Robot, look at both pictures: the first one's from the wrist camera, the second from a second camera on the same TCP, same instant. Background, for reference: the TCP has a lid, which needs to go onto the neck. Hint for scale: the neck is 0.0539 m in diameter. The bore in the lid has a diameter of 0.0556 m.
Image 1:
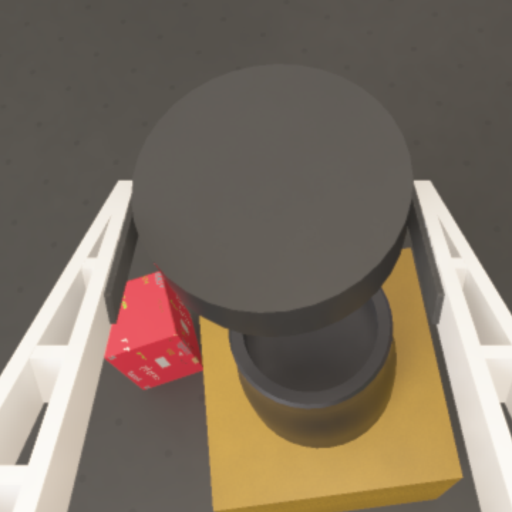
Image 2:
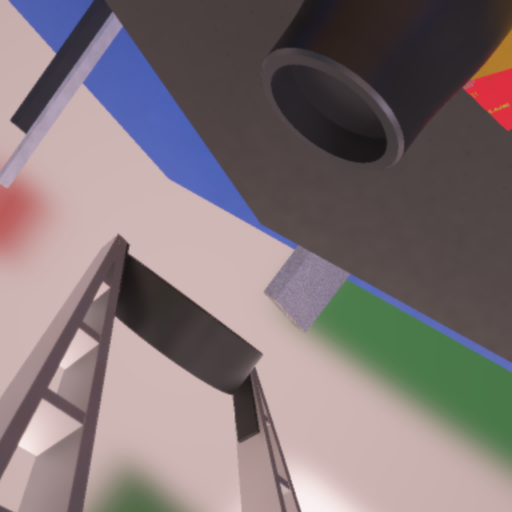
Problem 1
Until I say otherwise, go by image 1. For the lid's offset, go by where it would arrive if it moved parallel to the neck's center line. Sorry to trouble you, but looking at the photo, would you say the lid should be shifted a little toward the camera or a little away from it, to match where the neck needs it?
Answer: toward
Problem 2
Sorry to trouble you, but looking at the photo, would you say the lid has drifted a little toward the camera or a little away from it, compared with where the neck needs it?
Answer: away
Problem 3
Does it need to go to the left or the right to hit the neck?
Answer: right
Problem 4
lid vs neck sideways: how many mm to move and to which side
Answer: 2.1 mm, right
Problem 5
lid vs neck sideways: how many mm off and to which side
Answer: 2.1 mm, left
